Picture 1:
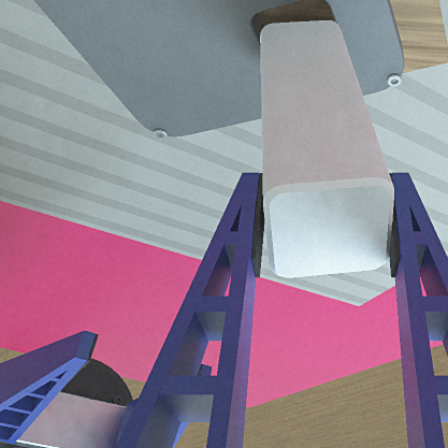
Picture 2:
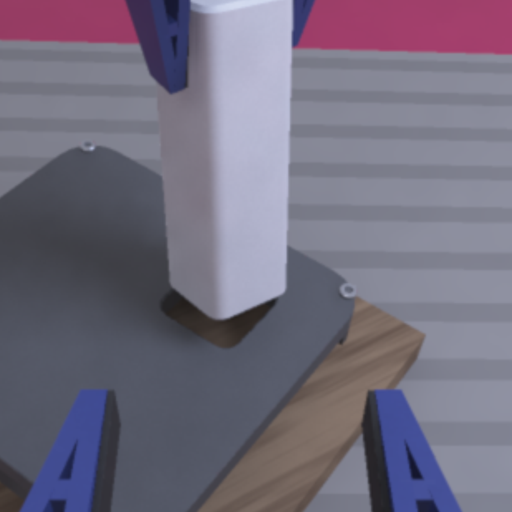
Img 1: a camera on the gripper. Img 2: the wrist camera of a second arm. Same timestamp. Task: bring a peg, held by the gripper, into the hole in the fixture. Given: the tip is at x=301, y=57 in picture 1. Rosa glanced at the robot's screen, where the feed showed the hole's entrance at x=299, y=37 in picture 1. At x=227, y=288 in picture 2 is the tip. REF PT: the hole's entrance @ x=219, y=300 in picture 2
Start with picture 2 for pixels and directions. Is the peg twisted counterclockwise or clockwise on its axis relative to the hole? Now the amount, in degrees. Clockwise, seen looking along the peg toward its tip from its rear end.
clockwise, 18°

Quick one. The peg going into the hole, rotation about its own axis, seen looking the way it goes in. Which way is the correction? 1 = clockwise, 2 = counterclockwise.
2

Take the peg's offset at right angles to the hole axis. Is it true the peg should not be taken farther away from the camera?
No

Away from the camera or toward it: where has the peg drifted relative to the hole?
Toward it

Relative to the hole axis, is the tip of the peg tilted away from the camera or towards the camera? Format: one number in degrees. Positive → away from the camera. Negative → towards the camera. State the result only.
-15

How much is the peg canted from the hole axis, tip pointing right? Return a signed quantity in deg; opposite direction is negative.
4

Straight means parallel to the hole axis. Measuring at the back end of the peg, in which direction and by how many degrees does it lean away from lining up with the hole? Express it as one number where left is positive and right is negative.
+4°

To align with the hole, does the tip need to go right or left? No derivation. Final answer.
left

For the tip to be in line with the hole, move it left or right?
left
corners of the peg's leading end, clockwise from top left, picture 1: x=263, y=25, x=336, y=21, x=337, y=86, x=268, y=90
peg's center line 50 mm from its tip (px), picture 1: x=315, y=141
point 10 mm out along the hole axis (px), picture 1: x=298, y=56
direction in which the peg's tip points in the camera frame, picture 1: [-0.11, -0.54, 0.83]
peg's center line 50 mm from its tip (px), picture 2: x=223, y=125
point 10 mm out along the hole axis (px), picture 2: x=220, y=278
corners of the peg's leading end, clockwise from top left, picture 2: x=170, y=284, x=236, y=258, x=285, y=292, x=217, y=322
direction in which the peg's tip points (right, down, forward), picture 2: [0.01, 0.81, 0.58]
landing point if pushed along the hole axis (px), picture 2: x=226, y=304
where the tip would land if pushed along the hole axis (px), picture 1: x=302, y=43
